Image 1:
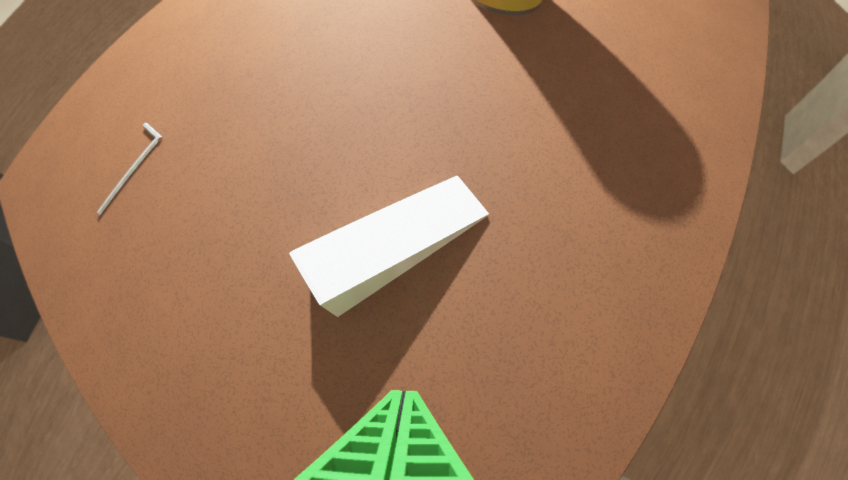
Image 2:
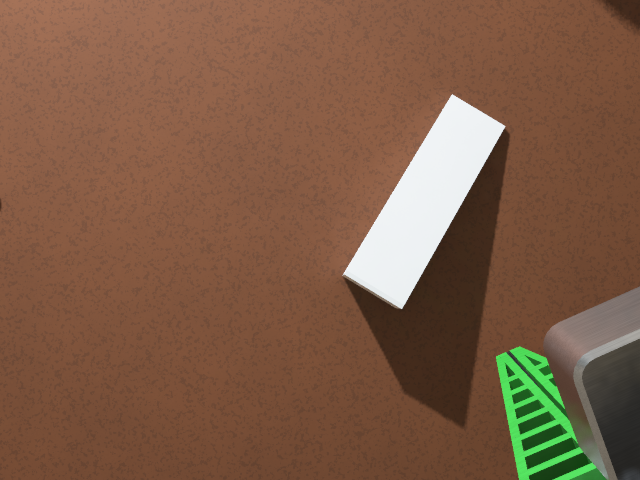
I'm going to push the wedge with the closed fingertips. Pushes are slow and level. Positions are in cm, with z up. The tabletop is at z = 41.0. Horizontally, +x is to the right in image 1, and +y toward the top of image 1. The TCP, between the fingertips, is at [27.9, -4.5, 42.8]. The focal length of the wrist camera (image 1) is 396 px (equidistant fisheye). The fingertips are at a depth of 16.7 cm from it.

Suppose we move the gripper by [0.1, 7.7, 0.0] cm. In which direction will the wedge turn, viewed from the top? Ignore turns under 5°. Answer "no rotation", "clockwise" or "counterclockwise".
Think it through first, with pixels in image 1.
The push goes from [404, 402] to [407, 240].
In image 1, it goes mostly up.
The center of mass is at [375, 251]. Projected to the push's height, it's at [374, 247].
The push's line passes right of the center of mass.
Pushing up, right of the center of mass, turns it counterclockwise.
Answer: counterclockwise

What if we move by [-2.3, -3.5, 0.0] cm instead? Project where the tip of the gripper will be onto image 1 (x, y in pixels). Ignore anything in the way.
[353, 474]

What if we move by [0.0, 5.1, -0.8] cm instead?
[405, 296]
